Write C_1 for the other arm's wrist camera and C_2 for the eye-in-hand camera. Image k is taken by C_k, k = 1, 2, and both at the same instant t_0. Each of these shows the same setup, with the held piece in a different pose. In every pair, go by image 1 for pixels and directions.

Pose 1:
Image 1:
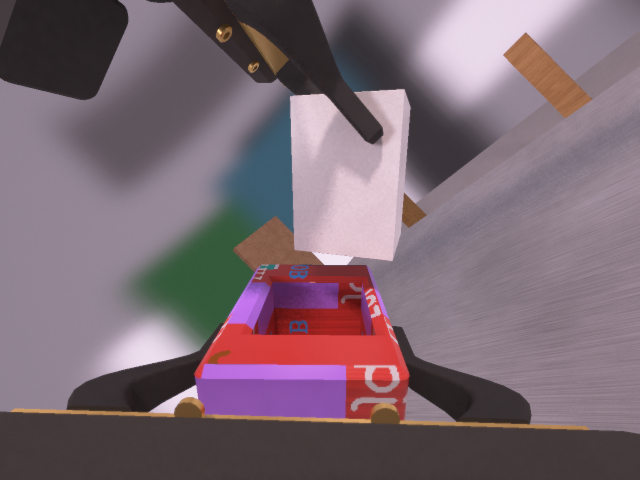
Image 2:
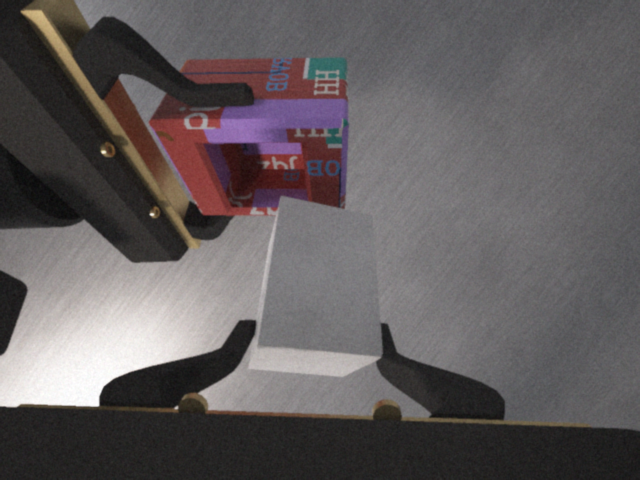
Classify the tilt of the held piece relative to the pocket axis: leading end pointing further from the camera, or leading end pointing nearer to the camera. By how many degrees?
0°
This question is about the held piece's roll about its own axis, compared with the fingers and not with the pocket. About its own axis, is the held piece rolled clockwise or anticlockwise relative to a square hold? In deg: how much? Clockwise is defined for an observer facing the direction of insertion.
18° clockwise
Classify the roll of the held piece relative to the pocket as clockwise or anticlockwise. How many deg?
18° clockwise
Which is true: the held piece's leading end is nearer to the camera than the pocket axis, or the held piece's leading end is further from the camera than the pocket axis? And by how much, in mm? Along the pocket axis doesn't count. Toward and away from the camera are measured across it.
22.5 mm further

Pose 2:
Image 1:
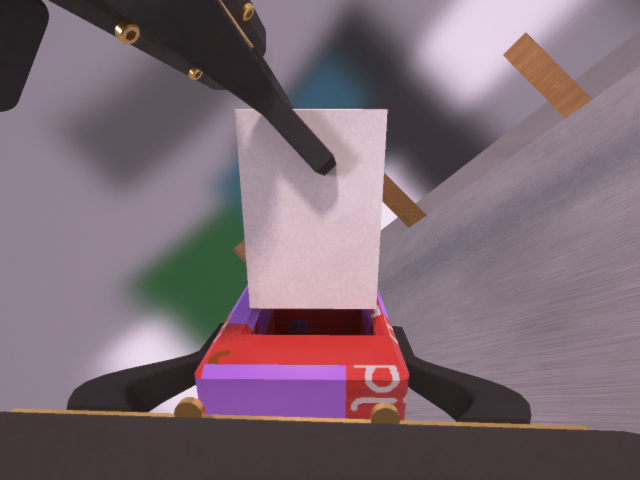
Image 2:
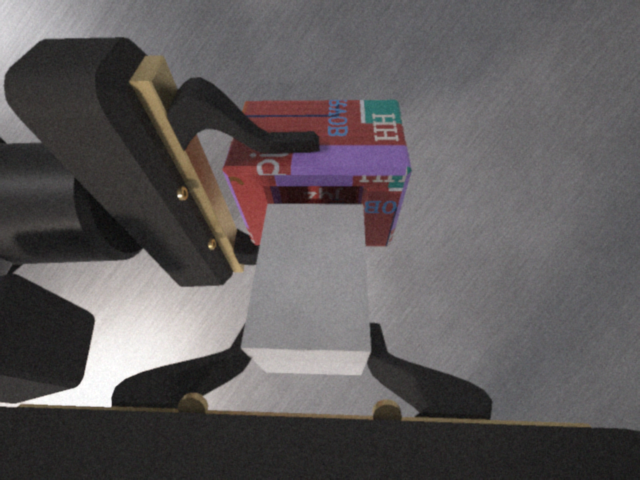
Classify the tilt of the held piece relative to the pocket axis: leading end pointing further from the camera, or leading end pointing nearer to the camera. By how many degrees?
0°
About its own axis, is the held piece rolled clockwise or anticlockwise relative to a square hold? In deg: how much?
0°
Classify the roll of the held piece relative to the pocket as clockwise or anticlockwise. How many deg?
0°
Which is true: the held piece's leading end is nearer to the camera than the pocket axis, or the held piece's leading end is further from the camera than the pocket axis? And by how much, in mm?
0.0 mm

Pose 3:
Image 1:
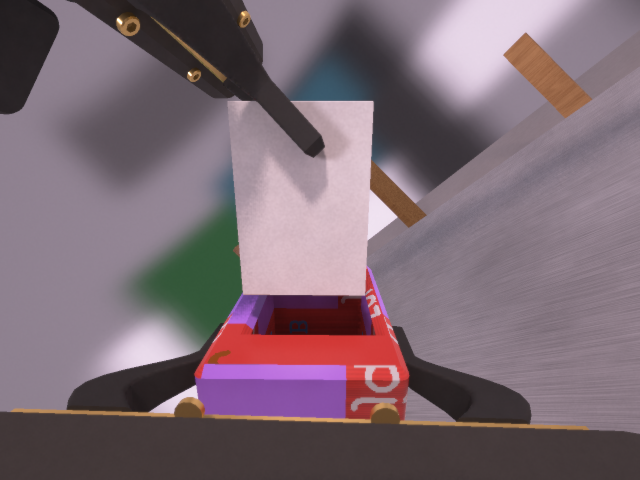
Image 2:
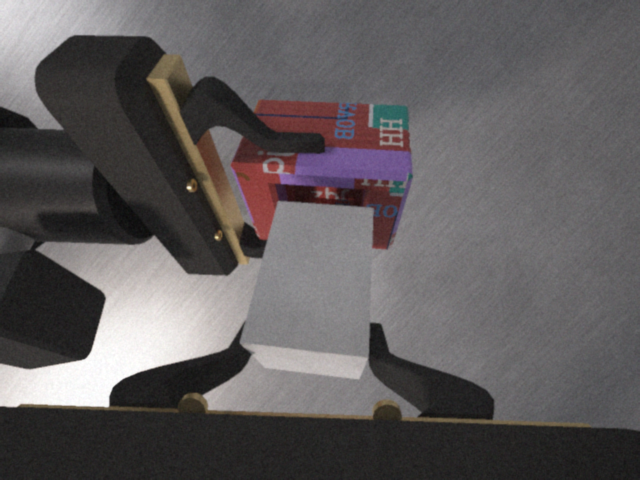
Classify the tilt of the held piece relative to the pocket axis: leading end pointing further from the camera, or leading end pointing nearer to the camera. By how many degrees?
0°
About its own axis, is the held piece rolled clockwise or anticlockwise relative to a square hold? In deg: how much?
0°
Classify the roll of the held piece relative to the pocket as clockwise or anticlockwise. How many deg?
0°
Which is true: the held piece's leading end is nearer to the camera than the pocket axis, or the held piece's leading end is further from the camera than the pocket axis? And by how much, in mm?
3.7 mm further
